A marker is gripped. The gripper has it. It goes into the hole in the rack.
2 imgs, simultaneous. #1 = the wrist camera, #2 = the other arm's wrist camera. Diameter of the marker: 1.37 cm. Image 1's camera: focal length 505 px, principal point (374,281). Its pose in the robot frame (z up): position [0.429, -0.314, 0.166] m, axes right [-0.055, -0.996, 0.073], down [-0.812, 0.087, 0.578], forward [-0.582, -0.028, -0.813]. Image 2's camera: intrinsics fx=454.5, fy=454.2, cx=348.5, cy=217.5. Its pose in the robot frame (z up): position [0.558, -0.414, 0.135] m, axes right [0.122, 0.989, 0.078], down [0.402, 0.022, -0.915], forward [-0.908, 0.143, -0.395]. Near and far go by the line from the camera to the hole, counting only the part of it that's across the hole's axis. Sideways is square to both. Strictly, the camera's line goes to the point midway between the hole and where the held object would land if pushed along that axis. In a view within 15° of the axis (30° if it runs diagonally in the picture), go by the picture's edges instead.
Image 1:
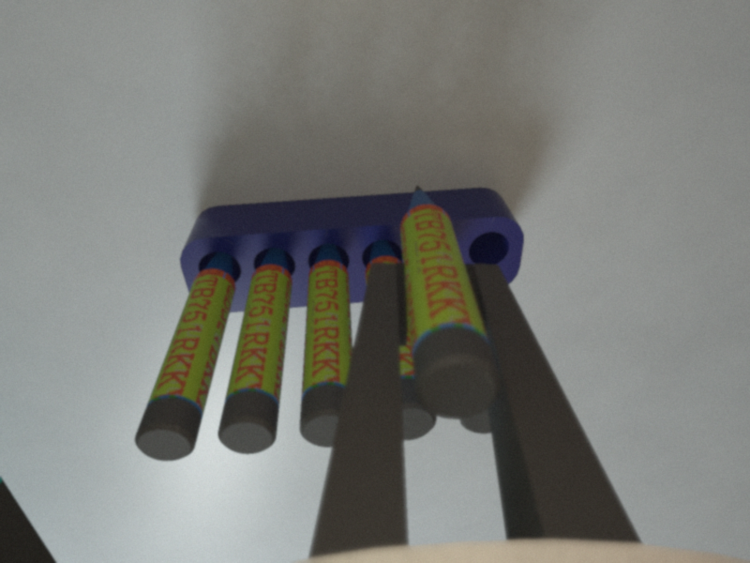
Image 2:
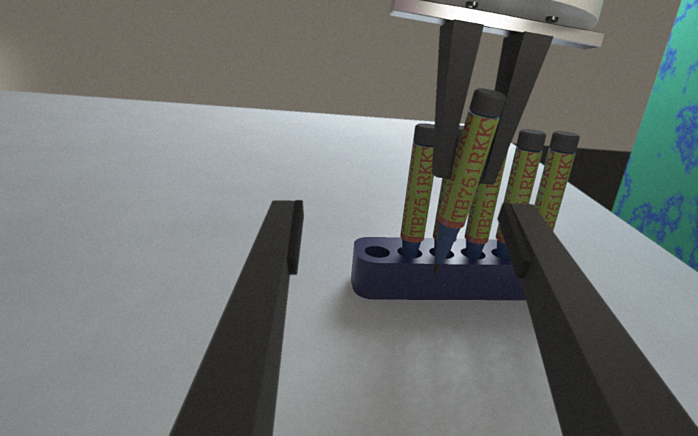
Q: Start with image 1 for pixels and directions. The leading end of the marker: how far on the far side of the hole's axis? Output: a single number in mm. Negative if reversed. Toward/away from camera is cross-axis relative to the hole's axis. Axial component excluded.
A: -34.7
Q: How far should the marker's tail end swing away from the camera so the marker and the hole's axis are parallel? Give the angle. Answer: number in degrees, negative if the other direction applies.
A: +7
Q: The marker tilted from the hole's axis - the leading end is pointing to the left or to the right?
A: Right
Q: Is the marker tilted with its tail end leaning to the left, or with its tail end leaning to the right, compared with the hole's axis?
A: Left
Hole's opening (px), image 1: (488,249)
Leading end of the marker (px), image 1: (417,187)
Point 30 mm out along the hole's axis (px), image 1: (513,300)
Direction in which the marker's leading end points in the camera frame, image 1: [0.01, -0.50, 0.87]
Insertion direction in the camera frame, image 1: [-0.07, -0.58, 0.81]
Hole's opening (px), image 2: (377,251)
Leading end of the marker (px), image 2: (434,274)
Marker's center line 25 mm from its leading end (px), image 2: (447,234)
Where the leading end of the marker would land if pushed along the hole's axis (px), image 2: (434,276)
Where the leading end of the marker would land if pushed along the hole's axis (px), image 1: (417,186)
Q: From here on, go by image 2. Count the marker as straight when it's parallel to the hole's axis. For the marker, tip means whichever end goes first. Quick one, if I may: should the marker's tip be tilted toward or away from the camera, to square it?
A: Toward
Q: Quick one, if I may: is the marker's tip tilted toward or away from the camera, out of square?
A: Away
